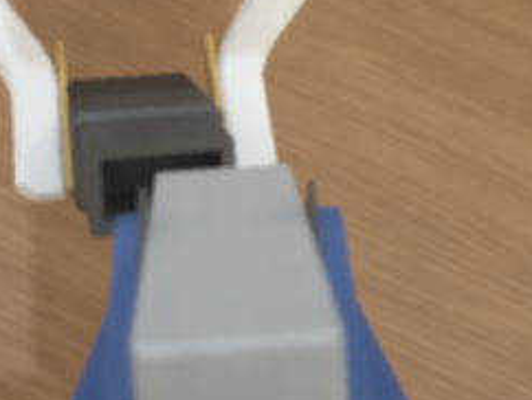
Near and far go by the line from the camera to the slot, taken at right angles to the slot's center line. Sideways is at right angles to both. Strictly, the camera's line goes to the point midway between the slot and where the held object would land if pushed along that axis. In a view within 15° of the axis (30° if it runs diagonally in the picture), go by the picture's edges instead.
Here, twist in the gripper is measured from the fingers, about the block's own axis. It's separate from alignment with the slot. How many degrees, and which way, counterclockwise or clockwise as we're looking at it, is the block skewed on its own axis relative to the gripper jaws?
2.0 degrees counterclockwise

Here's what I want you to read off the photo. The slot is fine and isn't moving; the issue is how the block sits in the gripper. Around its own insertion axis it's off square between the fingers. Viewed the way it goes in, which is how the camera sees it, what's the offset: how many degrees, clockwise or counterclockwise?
2.0 degrees counterclockwise

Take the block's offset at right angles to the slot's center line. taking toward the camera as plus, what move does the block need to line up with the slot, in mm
-2 mm

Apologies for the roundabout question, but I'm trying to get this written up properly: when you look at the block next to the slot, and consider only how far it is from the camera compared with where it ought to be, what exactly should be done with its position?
Move it farther from the camera

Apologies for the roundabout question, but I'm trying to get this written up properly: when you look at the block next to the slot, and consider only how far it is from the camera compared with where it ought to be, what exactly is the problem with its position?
It's too close to the camera

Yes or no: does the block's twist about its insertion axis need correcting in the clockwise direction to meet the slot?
Yes

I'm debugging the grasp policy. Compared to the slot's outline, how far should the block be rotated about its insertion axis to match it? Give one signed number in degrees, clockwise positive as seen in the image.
2.2°

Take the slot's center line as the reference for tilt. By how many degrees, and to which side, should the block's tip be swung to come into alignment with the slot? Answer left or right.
8.6 degrees, left

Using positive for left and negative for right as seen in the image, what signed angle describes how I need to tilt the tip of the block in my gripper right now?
8.6°

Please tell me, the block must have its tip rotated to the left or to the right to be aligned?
To the left.

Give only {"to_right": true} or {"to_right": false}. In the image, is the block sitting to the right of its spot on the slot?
{"to_right": true}

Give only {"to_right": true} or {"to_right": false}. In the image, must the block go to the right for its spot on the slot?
{"to_right": false}

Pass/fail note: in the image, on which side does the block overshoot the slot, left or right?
Right
